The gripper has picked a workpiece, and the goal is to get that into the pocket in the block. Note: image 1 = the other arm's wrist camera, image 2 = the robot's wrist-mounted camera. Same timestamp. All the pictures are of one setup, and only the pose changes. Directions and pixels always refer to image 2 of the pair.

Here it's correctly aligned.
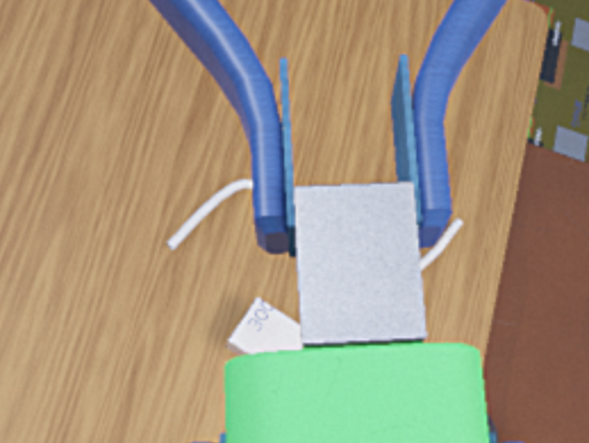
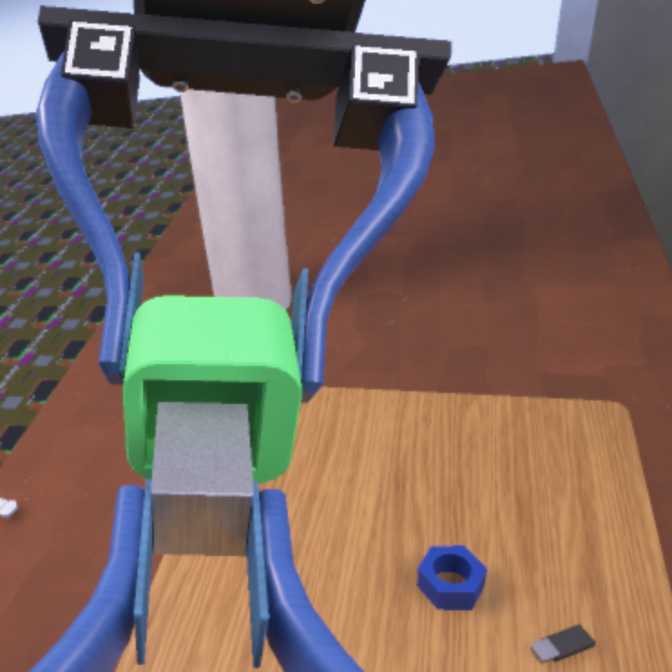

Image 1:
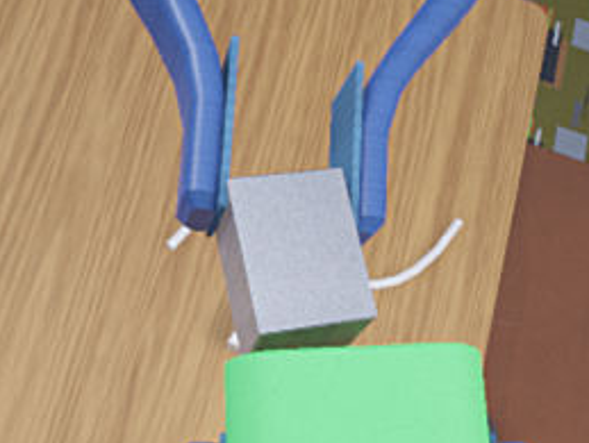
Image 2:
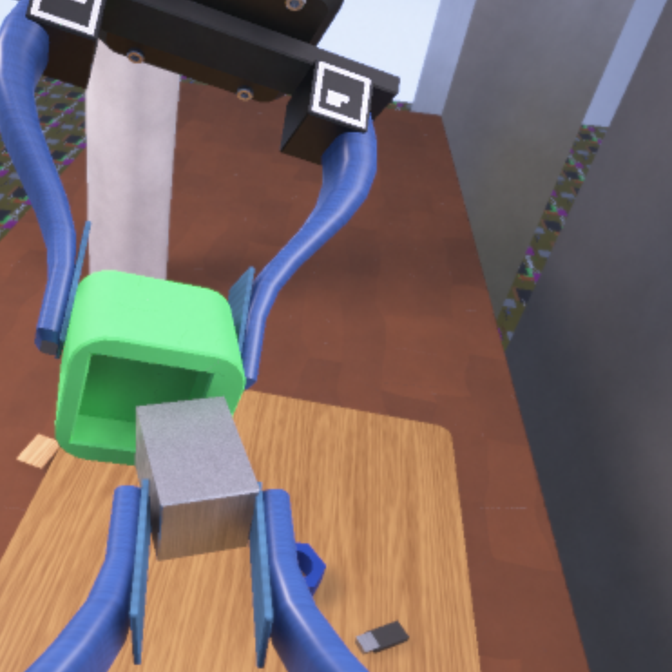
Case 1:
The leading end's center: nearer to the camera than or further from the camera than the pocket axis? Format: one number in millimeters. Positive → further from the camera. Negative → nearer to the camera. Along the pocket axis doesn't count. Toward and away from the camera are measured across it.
+2.6
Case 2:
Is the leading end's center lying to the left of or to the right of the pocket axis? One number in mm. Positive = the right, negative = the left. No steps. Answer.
+8.1
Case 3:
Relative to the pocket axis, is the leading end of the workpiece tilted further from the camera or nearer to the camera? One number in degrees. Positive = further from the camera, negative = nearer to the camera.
-3
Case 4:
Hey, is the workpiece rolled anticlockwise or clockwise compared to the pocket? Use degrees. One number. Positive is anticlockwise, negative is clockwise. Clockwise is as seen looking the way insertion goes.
+12
